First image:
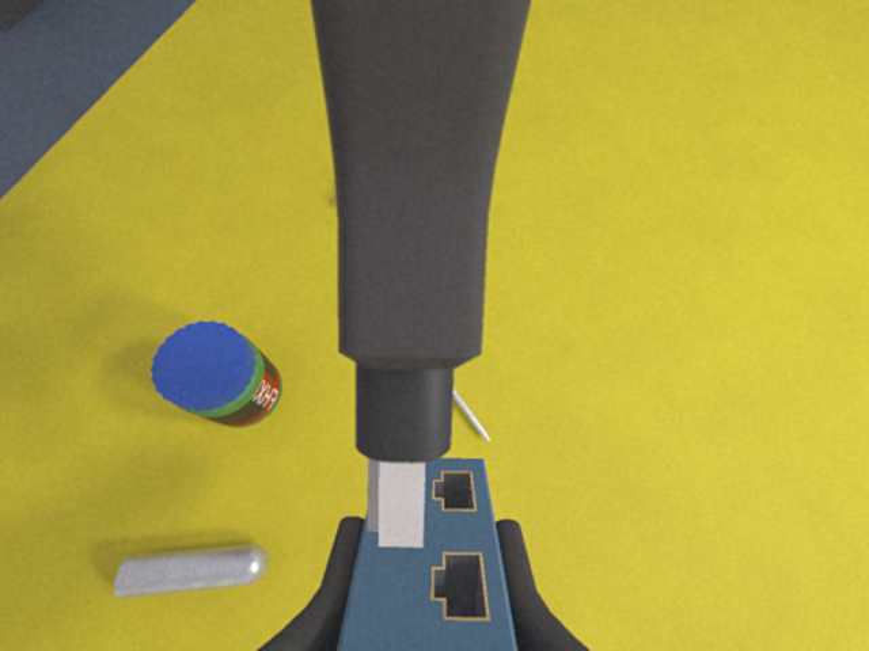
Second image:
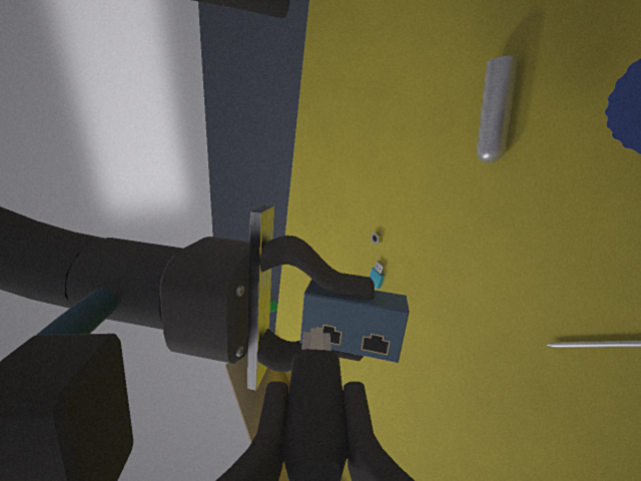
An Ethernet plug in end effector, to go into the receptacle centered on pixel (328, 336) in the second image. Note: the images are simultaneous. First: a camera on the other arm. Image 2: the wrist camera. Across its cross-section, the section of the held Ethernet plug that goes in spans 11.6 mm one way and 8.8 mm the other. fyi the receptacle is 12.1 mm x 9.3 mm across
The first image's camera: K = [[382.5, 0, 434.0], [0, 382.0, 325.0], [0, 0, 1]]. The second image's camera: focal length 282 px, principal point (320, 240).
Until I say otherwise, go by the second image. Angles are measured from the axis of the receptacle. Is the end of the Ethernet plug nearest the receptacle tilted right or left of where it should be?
left
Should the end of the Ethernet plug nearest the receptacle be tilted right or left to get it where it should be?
right
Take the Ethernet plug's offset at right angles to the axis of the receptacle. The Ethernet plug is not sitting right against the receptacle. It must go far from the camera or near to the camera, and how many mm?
Far from the camera, by 10.5 mm.
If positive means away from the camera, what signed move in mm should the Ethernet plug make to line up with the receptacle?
+10.5 mm
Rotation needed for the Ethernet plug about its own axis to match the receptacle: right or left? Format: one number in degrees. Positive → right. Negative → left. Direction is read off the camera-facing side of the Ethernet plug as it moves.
1
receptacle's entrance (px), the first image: (464, 583)
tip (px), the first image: (403, 522)
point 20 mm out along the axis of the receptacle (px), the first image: (469, 501)
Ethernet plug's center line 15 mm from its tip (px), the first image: (405, 436)
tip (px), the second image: (316, 338)
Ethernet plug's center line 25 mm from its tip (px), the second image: (315, 384)
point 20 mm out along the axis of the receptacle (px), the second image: (320, 363)
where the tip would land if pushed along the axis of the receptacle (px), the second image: (323, 315)
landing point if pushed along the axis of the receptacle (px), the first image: (404, 600)
